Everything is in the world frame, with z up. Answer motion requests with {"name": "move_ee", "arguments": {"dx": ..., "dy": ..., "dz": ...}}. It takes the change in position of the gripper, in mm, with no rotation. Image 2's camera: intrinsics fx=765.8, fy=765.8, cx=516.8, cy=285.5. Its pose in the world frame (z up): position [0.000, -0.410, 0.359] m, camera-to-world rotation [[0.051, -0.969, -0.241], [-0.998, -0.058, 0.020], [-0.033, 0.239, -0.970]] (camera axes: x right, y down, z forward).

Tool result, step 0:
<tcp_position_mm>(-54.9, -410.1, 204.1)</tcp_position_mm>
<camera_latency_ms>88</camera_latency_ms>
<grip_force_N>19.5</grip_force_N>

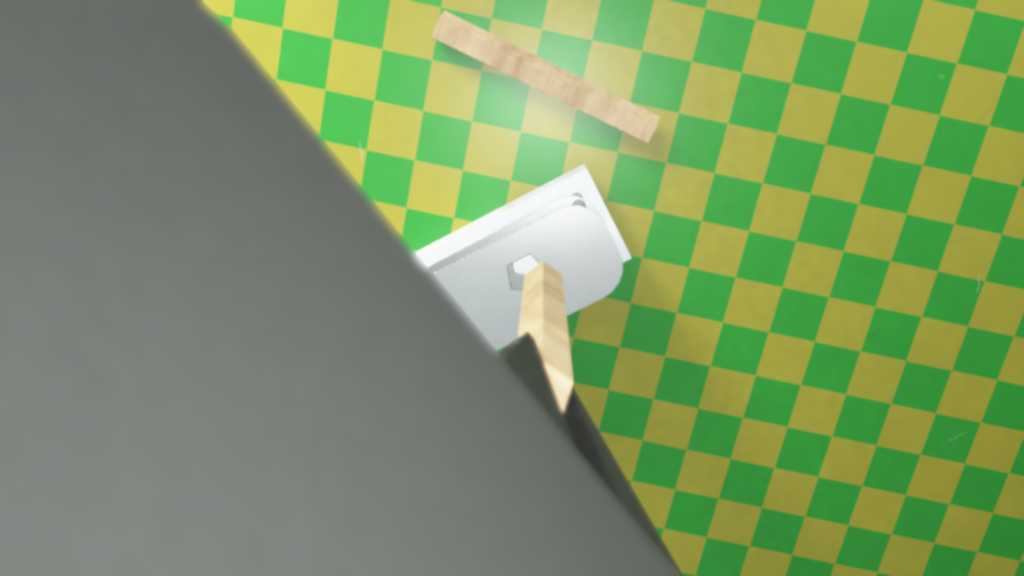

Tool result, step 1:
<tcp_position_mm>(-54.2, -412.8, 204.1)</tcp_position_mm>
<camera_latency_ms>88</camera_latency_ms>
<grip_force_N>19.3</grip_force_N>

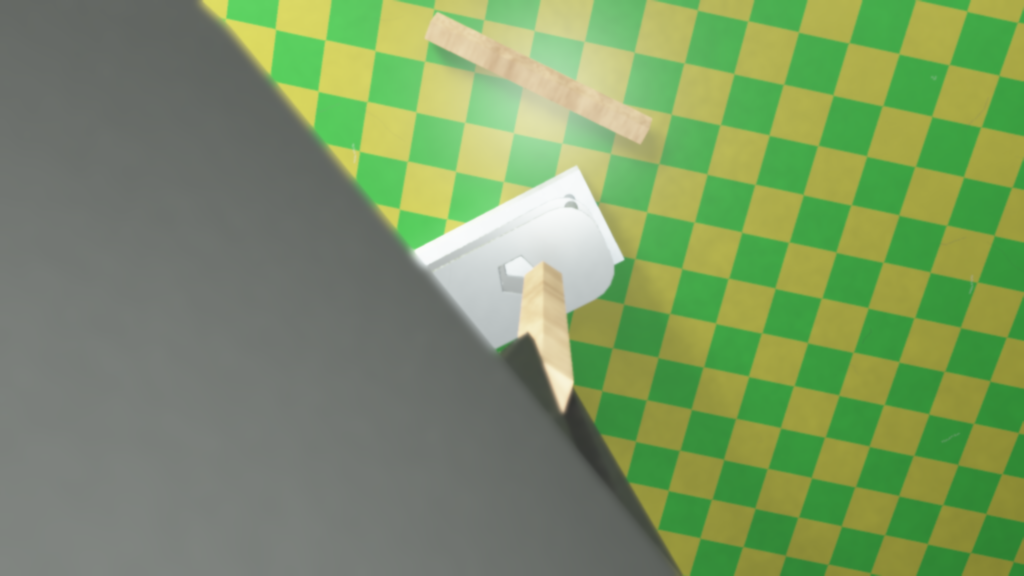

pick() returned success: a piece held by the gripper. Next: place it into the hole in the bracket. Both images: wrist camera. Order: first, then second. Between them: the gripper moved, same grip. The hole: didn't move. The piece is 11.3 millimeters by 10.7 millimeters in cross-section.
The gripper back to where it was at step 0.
{"name": "move_ee", "arguments": {"dx": -0.7, "dy": 2.7, "dz": 0.0}}
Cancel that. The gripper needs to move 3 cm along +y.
{"name": "move_ee", "arguments": {"dx": 0.0, "dy": 30.0, "dz": 0.0}}
